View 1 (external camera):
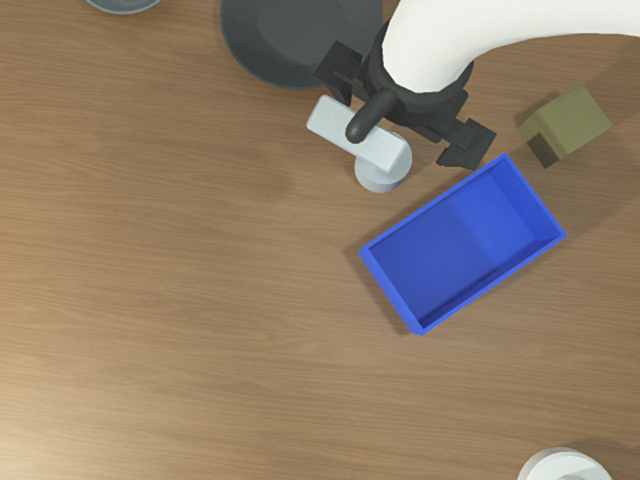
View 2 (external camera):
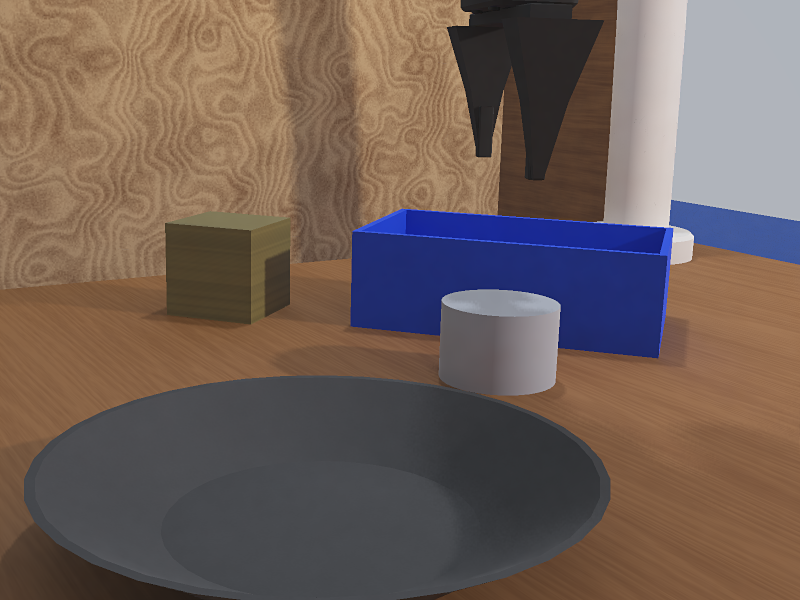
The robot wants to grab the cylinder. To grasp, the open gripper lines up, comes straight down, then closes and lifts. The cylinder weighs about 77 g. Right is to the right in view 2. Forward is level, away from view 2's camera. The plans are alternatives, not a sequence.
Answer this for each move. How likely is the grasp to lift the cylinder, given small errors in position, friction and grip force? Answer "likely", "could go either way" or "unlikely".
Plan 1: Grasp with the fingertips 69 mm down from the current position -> likely
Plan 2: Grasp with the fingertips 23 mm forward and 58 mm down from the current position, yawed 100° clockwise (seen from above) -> unlikely
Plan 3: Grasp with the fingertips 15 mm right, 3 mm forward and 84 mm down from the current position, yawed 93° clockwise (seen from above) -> likely
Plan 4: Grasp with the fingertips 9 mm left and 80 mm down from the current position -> likely
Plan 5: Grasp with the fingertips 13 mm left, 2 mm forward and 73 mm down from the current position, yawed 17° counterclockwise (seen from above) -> could go either way
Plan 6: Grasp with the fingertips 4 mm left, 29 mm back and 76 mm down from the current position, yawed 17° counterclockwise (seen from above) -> unlikely
